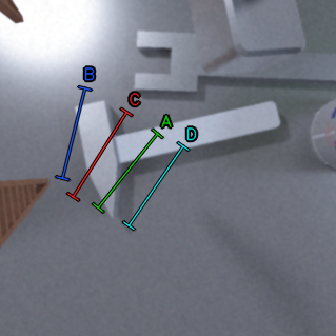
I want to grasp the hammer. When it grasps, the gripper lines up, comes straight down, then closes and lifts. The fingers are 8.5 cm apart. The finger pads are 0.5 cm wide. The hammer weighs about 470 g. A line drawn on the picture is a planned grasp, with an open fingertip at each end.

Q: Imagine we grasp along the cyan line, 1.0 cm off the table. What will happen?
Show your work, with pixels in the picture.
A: Open fingertips: [128, 225] and [183, 146]
Way in: a finger hits the hammer at [180, 144].
Answer: A finger hits the hammer on the way in.
